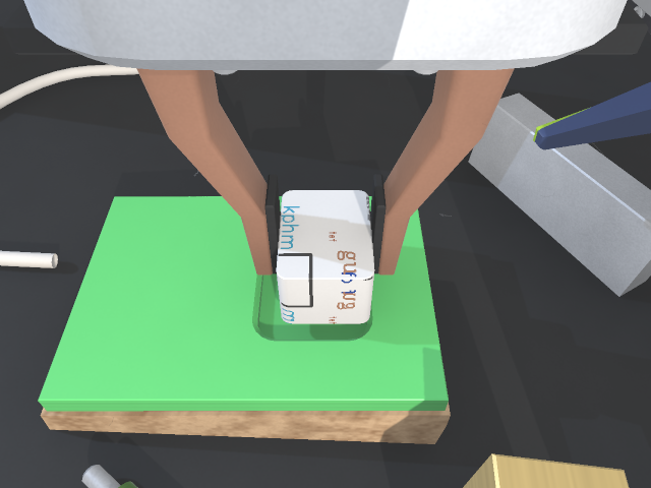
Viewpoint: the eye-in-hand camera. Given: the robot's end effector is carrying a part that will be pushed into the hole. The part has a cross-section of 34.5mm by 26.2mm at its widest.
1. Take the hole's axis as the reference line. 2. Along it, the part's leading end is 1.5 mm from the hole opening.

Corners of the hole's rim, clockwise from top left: (265, 232), (362, 232), (368, 336), (255, 336)
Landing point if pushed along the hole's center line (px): (325, 280)
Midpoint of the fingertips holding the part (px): (325, 258)
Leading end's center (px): (325, 277)
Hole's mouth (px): (313, 280)
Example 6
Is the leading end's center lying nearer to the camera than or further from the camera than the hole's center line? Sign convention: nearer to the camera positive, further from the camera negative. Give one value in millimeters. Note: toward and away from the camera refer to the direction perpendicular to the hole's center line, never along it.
0.1
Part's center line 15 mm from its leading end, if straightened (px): (325, 245)
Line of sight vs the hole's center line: 37.9 degrees
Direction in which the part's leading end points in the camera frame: [0.00, 0.67, 0.75]
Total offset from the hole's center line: 3.9 mm
